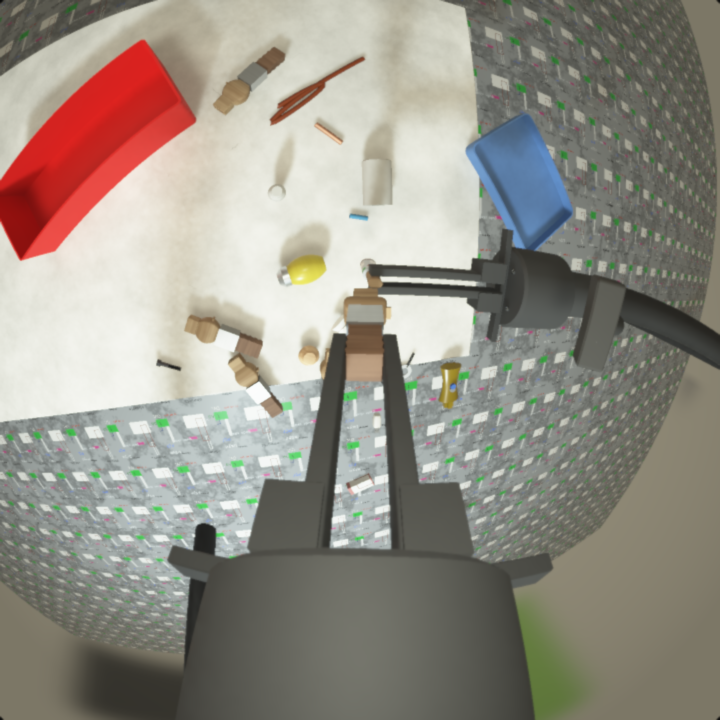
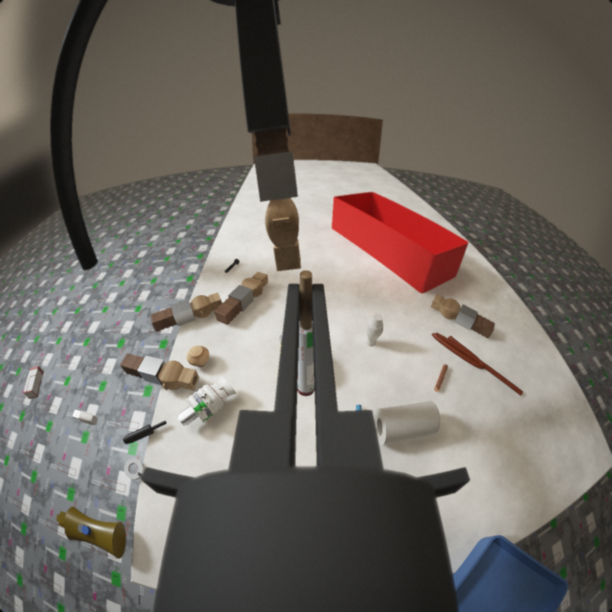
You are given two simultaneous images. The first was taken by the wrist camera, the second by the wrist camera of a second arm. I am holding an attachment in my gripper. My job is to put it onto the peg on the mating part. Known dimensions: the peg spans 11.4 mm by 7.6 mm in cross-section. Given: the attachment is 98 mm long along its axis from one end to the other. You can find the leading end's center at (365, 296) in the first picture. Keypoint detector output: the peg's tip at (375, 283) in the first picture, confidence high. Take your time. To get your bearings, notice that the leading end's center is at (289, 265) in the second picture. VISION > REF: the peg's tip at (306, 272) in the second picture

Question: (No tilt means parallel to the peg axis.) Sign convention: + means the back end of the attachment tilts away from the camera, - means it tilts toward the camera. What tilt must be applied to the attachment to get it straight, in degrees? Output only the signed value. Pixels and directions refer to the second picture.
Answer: -3
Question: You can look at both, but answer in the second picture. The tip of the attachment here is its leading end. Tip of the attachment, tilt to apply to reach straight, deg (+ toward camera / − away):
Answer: -3°
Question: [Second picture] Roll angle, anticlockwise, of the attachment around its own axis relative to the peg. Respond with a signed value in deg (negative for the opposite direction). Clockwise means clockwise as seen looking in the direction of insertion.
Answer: +1
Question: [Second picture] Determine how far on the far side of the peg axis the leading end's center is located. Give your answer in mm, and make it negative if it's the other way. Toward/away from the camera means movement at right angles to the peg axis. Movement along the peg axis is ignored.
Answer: +8
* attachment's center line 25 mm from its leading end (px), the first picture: (365, 309)
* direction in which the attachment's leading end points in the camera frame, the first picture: [0.02, -0.53, 0.85]
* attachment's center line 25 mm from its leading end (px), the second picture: (283, 225)
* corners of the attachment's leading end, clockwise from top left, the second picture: (278, 262), (301, 260), (301, 268), (276, 271)
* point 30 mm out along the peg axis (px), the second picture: (306, 223)
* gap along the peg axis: 2 mm
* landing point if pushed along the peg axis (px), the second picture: (289, 268)
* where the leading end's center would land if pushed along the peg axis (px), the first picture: (365, 296)
